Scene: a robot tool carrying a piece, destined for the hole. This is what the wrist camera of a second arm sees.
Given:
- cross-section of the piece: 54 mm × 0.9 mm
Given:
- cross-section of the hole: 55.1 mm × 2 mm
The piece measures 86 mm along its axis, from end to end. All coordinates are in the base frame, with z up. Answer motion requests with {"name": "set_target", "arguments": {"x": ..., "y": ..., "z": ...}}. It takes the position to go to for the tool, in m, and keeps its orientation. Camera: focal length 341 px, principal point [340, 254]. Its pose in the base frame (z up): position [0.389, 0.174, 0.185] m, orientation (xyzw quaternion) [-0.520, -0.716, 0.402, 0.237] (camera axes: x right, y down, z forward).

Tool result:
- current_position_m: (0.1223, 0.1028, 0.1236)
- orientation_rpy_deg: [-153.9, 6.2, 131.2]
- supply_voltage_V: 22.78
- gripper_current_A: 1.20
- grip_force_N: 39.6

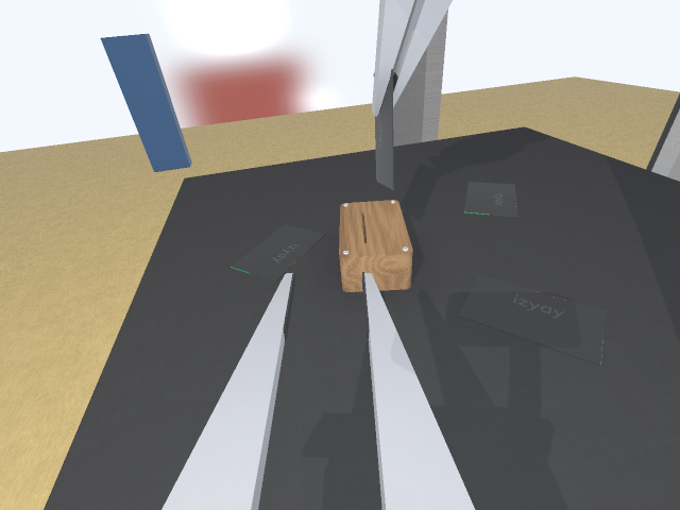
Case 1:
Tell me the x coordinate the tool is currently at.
0.1223

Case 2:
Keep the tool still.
{"name": "set_target", "arguments": {"x": 0.1223, "y": 0.1028, "z": 0.1236}}
